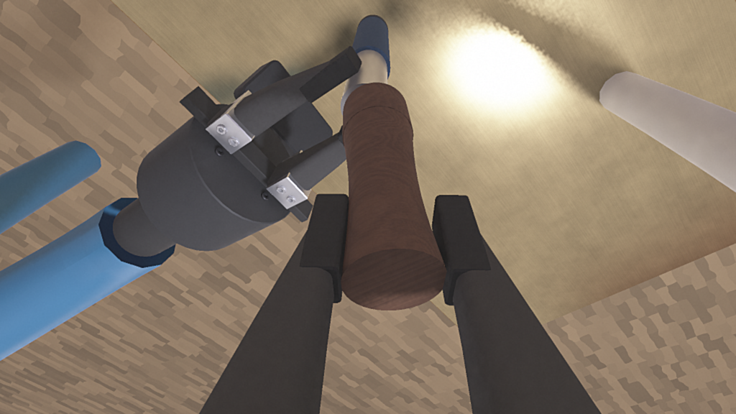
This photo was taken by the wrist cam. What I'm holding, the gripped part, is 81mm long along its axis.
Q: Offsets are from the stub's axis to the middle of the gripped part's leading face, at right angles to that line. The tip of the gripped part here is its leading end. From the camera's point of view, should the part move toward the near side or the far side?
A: Toward the far side.
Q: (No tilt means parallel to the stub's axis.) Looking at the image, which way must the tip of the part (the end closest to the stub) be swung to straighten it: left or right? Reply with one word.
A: right
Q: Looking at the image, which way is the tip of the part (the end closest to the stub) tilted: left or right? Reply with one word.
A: left
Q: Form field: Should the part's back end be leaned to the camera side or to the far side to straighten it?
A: The back end should be leaned 6.3° to the camera side.
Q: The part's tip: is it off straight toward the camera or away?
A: Toward, by 6.3°.
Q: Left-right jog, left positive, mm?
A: 5 mm
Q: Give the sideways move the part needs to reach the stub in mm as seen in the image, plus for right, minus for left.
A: -5 mm
